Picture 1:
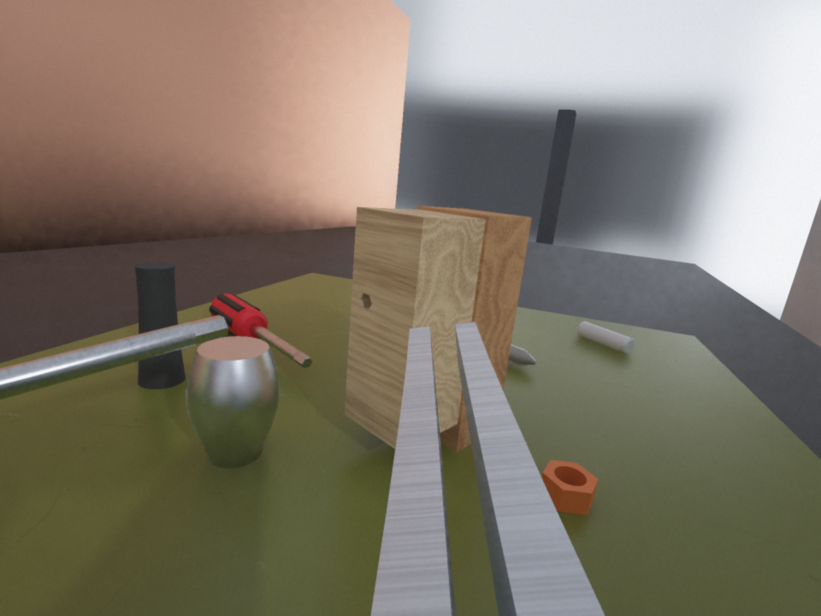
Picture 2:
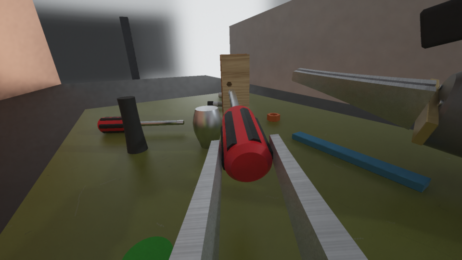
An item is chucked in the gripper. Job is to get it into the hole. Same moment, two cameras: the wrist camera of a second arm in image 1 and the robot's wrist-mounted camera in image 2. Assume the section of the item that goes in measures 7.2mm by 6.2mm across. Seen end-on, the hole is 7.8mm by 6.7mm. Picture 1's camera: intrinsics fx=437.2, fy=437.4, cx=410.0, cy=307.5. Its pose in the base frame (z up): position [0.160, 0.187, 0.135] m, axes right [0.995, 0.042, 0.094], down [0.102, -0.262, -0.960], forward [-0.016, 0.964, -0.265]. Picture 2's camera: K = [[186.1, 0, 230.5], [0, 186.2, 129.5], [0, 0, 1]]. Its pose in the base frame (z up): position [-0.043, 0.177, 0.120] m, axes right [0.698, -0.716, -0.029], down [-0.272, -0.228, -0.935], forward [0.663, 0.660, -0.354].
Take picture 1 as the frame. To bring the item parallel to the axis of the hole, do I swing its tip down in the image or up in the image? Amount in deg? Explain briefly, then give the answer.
Tip at [224, 325]
50 mm back along its center line: [17, 379]
If it were straight, that would be at [12, 357]
The difference has a component of 23.0 px down in the image
At about 4.2 px/mm, that's 23.0 / 4.2 = 5.5 mm
Its back end leans asin(5.5 / 50) = 6° that way, so its tip points up in the image
Final answer: 6 degrees down

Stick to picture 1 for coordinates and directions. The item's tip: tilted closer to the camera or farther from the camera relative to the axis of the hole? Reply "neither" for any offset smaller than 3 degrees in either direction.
neither

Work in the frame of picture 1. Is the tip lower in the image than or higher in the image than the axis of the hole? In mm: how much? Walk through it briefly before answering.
Tip at [224, 325], hole at [365, 302]
Gap along the axis ≈ 57.5 mm
Pushed straight in, it lands at [365, 303]
Its miss has a component of 1.6 px down in the image
Scale that way ≈ 2.46 px/mm
Offset = 1.6 / 2.46 = 0.7 mm
Final answer: 0.7 mm lower

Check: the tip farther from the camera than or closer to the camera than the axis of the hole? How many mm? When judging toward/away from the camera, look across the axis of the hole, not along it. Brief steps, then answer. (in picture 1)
Tip at [224, 325], hole at [365, 302]
Gap along the axis ≈ 57.5 mm
Pushed straight in, it lands at [365, 303]
Its miss has a component of 0.6 px farther from the camera
Scale that way ≈ 1.54 px/mm
Offset = 0.6 / 1.54 = 0.4 mm
Final answer: 0.4 mm farther
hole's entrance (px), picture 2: [229, 84]
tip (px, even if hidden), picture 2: [231, 91]
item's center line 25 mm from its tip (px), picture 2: [233, 99]
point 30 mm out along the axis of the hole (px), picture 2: [230, 87]
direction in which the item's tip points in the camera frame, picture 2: [-0.06, -0.46, 0.89]
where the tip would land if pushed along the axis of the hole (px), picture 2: [229, 85]
